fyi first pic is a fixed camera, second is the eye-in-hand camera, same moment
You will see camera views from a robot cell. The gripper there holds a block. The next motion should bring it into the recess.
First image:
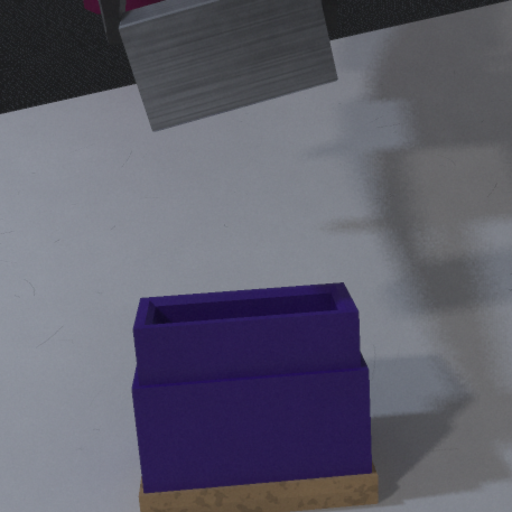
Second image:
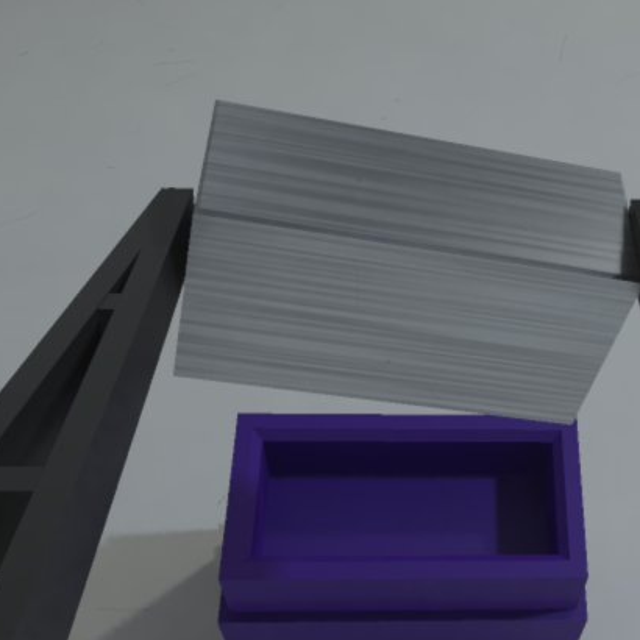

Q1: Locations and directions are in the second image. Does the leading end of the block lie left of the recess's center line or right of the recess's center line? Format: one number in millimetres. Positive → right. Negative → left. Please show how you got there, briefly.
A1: Leading end at (381, 344), recess at (407, 492)
Gap along the axis ≈ 58.0 mm
Pushed straight in, it lands at (385, 514)
Its miss has a component of 22.5 px left
Scale that way ≈ 5.72 px/mm
Offset = 22.5 / 5.72 = 3.9 mm
So: -3.9
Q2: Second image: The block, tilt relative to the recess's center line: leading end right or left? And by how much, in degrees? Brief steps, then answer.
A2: Leading end at (381, 344)
20 mm back along its center line: (413, 238)
If it were straight, that would be at (379, 259)
The difference has a component of 34.7 px right
At about 8.34 px/mm, that's 34.7 / 8.34 = 4.2 mm
Its back end leans asin(4.2 / 20) = 12° that way, so its leading end points left
So: 12° left
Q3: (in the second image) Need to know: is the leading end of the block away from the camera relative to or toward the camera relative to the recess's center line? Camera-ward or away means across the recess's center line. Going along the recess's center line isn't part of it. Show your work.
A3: The second image: leading end at (381, 344), recess at (407, 492)
The first image: leading end at (242, 97), recess at (244, 304)
Let g be the gap along the axis, d the offset away from the second image's camera, and s the offset to the right in the second image
s ≈ -3.9 mm
In the second image it looks 19.4 mm out along the axis: 0.4 g + 0.92 d + 0.02 s = 19.4
In the first image it looks 56.7 mm out along the axis: 0.96 g - 0.29 d - 0.01 s = 56.7
Solving: g = 57.8 mm, d = -4.0 mm
So: toward
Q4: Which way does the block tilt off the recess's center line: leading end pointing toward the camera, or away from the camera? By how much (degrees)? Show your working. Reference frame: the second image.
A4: Leading end at (381, 344)
20 mm back along its center line: (413, 238)
If it were straight, that would be at (379, 259)
The difference has a component of 24.0 px away from the camera
At about 6.76 px/mm, that's 24.0 / 6.76 = 3.6 mm
Its back end leans asin(3.6 / 20) = 10° that way, so its leading end points toward the camera
So: 10° toward
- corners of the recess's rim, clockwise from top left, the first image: (154, 300), (330, 287), (339, 308), (150, 322)
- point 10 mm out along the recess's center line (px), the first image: (242, 271)
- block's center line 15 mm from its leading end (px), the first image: (228, 43)
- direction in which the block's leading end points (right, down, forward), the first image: [0.24, 0.84, 0.49]
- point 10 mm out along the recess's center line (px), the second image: (408, 469)
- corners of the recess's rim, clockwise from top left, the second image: (261, 436), (553, 438), (559, 551), (249, 552)
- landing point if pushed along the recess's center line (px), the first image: (256, 299)
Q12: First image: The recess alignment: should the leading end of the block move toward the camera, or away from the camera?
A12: toward
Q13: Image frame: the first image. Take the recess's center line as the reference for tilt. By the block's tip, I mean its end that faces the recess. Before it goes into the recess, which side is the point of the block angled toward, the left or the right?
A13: It's angled toward the right.
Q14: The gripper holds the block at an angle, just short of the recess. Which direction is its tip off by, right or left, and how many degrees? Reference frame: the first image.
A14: Right, 11 degrees
